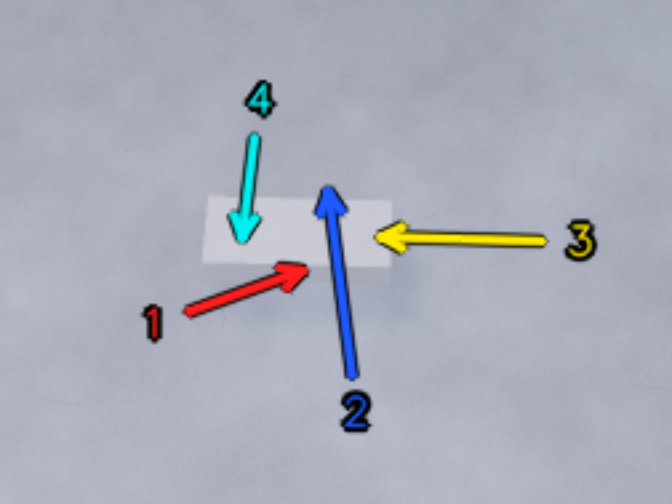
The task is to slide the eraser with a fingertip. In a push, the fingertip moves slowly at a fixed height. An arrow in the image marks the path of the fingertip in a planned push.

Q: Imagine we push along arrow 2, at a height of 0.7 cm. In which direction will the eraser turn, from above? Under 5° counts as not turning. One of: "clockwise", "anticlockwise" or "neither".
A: anticlockwise
